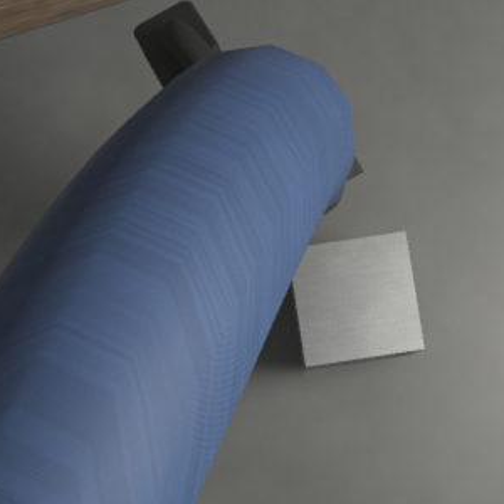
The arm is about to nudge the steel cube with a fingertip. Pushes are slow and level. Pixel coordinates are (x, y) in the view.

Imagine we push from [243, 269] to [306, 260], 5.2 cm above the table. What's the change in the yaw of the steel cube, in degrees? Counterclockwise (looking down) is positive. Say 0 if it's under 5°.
-14
